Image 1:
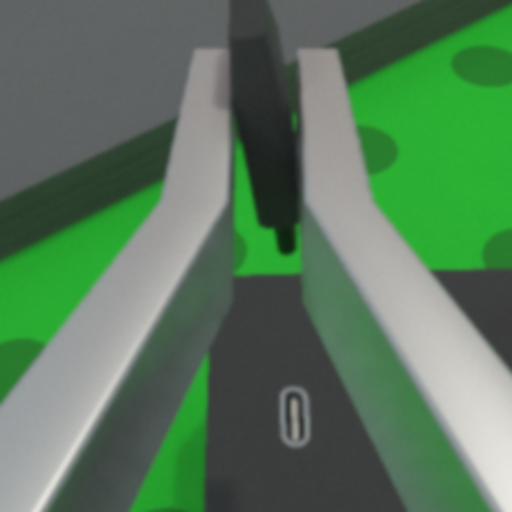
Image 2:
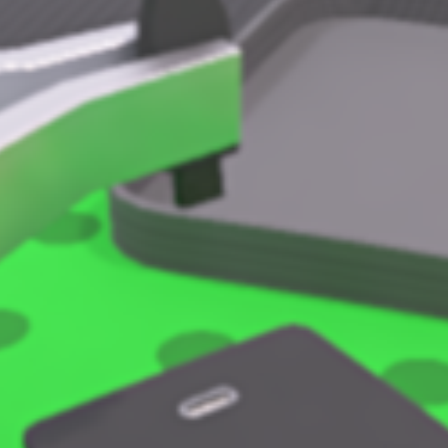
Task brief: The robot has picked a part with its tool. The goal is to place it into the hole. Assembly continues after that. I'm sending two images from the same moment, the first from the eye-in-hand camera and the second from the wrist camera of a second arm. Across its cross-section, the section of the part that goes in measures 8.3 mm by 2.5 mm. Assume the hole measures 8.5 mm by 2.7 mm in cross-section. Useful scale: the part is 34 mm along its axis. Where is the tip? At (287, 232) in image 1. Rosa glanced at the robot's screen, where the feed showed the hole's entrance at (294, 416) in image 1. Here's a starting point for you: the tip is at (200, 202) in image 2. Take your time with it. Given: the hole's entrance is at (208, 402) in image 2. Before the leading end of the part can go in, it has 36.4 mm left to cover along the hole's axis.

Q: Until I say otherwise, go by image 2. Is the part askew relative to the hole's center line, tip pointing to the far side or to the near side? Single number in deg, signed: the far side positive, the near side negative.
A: -5

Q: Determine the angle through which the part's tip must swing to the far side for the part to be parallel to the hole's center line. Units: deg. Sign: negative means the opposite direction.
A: 5

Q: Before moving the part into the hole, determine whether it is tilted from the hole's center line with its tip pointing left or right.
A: Right

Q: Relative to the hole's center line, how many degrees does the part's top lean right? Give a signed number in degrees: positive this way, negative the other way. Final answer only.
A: -3

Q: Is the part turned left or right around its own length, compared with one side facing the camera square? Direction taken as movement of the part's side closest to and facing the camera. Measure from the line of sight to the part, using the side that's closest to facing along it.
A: Right

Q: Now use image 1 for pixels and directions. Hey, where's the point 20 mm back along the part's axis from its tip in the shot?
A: (264, 109)

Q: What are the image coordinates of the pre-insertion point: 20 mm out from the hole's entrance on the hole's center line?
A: (290, 321)

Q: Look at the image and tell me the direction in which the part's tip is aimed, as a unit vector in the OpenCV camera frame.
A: [0.18, 0.84, 0.52]

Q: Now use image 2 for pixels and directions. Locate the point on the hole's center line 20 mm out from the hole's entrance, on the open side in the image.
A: (203, 296)

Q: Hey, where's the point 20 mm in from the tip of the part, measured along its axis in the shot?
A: (187, 75)

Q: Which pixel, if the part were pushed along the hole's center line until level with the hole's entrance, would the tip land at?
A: (208, 402)

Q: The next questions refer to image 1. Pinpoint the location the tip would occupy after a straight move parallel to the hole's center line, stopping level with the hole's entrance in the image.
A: (294, 415)
